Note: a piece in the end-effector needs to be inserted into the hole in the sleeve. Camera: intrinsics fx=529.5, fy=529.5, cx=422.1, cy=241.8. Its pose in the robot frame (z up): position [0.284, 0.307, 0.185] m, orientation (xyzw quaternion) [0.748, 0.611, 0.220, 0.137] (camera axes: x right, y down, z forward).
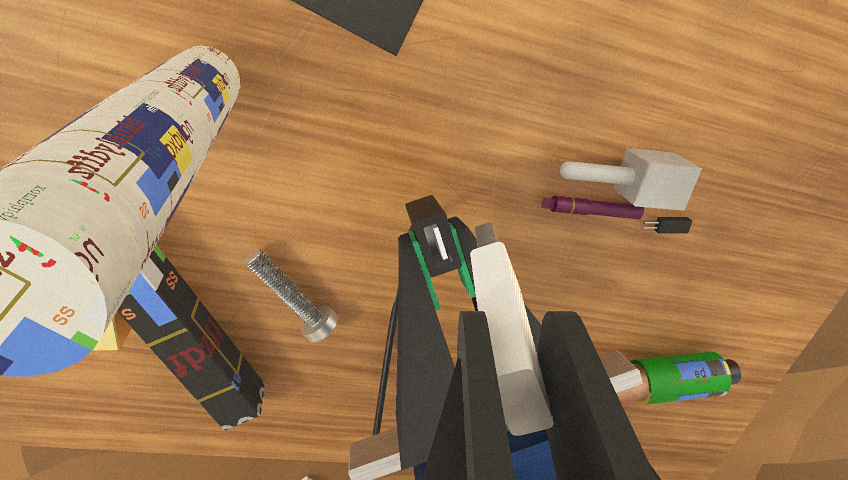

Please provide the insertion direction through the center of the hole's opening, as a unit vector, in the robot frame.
[0.20, 0.00, -0.98]
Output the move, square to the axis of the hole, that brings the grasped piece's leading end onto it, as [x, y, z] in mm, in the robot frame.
[3.1, -11.3, 0.7]
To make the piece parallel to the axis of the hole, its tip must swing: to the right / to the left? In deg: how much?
7° left
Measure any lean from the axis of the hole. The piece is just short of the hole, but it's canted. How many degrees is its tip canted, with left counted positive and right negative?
-7°
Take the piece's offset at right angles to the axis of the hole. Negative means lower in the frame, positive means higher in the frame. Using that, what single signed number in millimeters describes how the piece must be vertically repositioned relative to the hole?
-5.3 mm
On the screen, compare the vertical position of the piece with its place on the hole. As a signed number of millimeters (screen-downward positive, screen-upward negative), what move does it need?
+5.3 mm
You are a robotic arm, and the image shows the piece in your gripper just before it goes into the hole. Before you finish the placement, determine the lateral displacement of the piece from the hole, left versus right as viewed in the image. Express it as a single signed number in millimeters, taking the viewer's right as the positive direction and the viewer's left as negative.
+10.5 mm
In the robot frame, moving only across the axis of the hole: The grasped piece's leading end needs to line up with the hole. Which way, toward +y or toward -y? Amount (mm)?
11.3 mm -y
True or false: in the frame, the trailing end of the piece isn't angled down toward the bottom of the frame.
False
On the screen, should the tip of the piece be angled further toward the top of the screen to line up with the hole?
No
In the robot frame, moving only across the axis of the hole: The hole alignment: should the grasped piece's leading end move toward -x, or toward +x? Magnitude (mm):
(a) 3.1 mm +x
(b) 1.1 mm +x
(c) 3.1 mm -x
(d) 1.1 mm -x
a
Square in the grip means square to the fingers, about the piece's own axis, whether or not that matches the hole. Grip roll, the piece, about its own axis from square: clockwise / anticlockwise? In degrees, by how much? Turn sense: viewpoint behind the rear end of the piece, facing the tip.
21° anticlockwise
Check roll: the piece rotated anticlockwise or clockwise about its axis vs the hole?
anticlockwise
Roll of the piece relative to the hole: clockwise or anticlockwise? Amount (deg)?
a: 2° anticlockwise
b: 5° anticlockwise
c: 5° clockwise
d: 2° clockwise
b
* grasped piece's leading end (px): (490, 243)
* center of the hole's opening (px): (438, 245)
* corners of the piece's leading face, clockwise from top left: (474, 226), (491, 220), (505, 258), (488, 264)
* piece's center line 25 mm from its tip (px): (503, 308)
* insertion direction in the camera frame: [-0.13, -0.29, 0.95]
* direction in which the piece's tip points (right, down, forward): [0.00, -0.54, 0.84]
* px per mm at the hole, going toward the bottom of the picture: 3.4
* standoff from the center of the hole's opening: 16.3 mm
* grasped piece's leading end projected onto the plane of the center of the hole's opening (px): (475, 225)
